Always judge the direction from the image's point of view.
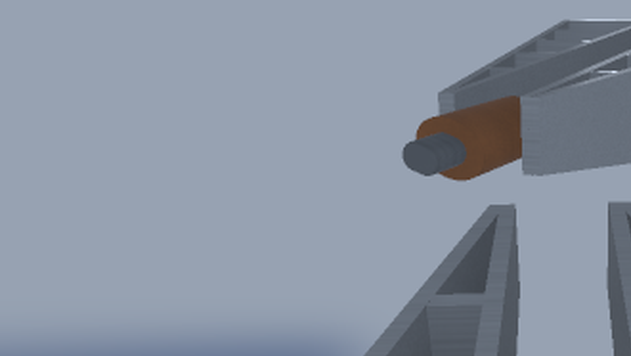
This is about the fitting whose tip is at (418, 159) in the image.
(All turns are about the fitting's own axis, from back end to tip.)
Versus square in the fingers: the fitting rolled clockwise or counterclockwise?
Clockwise

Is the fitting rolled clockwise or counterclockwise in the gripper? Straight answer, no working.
Clockwise
